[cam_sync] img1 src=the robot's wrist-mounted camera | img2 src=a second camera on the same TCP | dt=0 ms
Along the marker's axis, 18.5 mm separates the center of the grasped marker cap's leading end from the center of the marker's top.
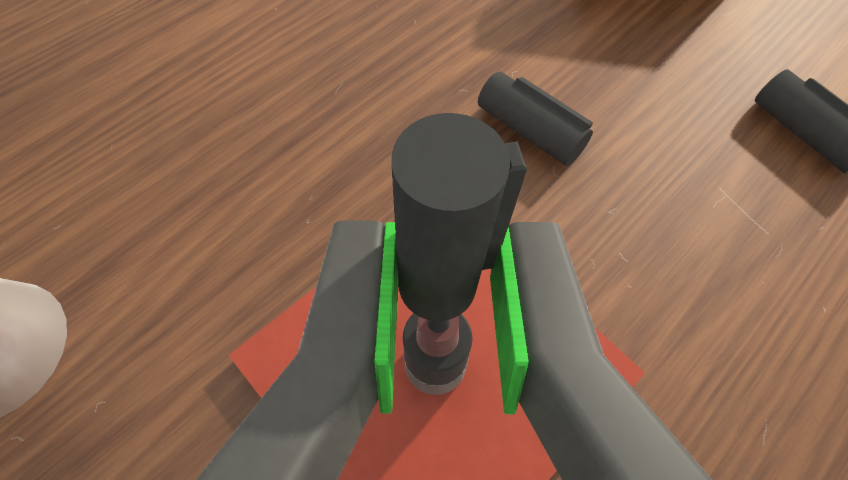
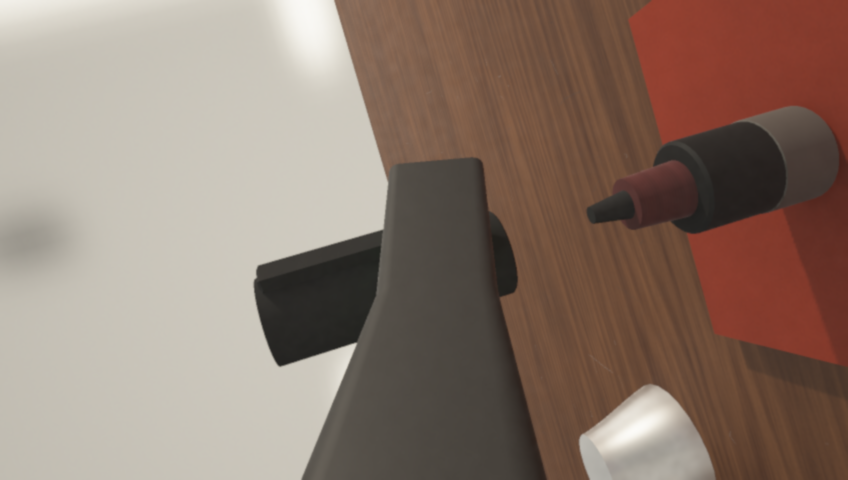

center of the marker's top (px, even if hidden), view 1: [439, 311]
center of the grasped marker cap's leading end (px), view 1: [437, 284]
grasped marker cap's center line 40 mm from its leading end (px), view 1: [449, 170]
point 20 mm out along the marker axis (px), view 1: [442, 275]
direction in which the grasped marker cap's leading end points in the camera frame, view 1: [-0.02, 0.46, 0.89]
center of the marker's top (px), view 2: [590, 215]
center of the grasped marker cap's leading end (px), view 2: [500, 251]
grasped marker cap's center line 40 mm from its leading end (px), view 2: [283, 317]
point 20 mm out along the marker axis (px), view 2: [490, 245]
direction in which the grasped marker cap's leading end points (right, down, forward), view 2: [0.95, -0.28, 0.15]
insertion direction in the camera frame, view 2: [0.95, -0.28, 0.13]
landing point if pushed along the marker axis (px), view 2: [593, 223]
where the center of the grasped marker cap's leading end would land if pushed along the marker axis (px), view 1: [435, 316]
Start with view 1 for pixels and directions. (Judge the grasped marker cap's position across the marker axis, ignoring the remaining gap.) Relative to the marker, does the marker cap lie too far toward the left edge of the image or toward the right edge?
It lies too far toward the left edge.
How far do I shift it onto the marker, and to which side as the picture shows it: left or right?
0.8 mm to the right
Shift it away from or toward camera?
Away
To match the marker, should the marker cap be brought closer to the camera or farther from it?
Farther
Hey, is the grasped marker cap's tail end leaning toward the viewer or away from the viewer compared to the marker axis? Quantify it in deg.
toward, 0.8°
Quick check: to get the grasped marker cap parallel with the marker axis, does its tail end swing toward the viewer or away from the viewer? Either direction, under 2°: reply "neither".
neither
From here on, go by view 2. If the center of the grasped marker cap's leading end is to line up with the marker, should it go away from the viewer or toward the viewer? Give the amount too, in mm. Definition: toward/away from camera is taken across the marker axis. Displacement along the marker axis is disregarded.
away, 0.2 mm
